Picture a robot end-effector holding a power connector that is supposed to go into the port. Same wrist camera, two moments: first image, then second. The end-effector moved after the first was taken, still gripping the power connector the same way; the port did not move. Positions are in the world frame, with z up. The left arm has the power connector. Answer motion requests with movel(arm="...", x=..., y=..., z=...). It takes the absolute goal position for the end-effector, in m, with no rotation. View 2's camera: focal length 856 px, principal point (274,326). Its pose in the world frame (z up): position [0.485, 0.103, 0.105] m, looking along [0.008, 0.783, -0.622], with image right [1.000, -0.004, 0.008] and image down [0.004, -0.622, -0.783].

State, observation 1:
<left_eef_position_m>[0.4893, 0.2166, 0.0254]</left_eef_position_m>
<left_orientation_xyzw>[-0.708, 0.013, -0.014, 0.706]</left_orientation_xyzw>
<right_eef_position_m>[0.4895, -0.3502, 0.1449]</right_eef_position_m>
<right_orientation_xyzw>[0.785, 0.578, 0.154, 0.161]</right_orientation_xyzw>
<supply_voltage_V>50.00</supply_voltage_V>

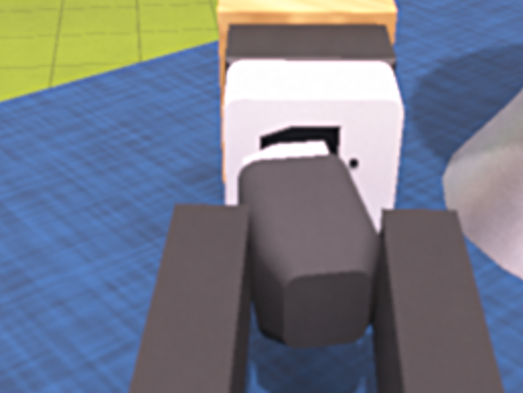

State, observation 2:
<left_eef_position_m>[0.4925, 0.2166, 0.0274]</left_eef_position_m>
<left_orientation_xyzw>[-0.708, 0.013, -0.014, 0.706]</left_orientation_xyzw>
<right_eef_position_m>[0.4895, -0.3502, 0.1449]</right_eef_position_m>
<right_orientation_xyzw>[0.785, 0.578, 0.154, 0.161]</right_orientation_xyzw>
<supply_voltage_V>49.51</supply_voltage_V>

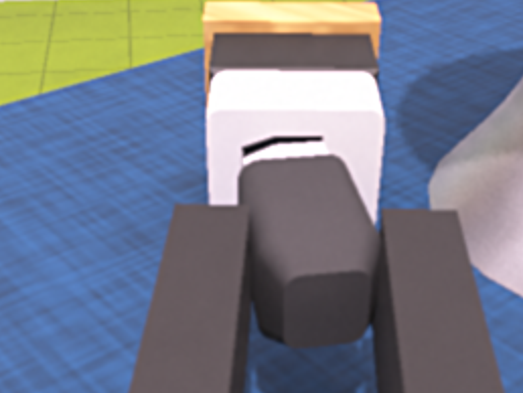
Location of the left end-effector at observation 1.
[0.4893, 0.2166, 0.0254]
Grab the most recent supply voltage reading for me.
49.51 V
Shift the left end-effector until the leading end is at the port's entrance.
movel(arm="left", x=0.4925, y=0.2241, z=0.0250)
